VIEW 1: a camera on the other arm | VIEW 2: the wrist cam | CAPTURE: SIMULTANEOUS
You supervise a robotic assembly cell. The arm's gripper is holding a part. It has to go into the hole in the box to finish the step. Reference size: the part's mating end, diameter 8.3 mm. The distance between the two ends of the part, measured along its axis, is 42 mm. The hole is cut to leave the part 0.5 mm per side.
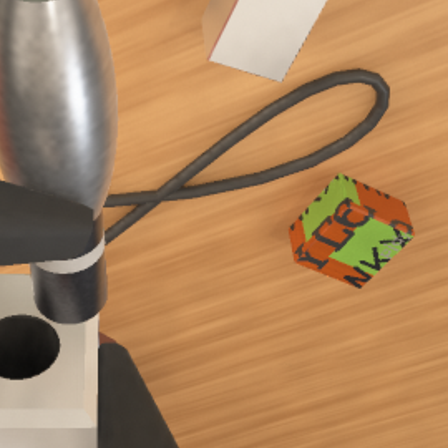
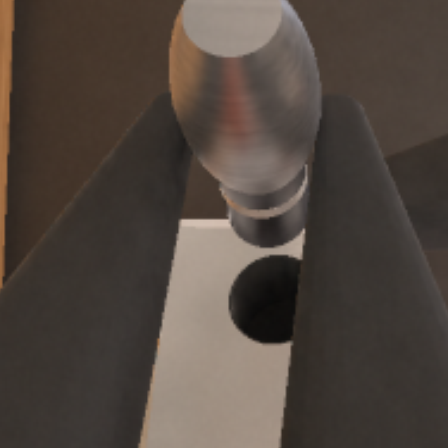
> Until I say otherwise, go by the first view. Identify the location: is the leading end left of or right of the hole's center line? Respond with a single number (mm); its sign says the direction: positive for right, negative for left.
6.3

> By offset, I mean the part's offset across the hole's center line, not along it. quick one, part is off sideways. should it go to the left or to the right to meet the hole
to the left

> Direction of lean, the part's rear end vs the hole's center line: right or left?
left

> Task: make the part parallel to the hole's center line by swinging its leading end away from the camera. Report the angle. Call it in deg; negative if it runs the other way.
-1
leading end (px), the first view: [71, 296]
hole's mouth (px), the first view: [19, 346]
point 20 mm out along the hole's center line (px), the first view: [9, 228]
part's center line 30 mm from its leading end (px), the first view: [50, 88]
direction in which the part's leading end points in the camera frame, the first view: [0.01, 0.70, 0.72]
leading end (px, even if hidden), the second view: [270, 209]
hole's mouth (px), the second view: [275, 298]
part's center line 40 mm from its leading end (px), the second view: [234, 23]
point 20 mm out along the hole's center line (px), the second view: [258, 223]
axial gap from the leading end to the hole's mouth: 8.6 mm
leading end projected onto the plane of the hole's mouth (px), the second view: [276, 241]
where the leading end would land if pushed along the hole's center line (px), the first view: [72, 343]
